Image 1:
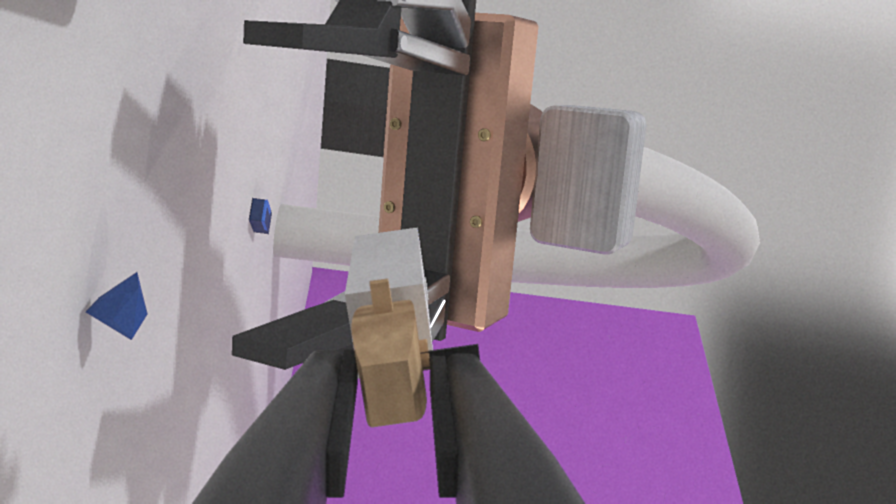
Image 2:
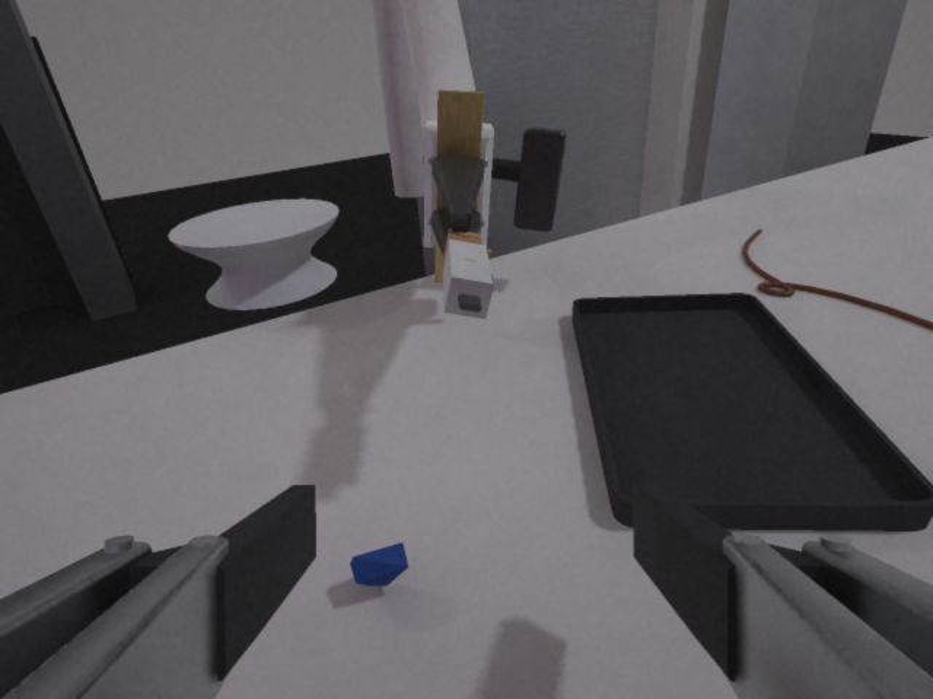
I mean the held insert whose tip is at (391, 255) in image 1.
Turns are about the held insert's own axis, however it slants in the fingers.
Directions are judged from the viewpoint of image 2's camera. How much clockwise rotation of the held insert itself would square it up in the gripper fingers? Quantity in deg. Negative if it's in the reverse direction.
-9.0
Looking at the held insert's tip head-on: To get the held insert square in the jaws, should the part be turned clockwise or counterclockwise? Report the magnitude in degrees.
Counterclockwise, 9.0°
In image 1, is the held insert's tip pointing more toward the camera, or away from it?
Away
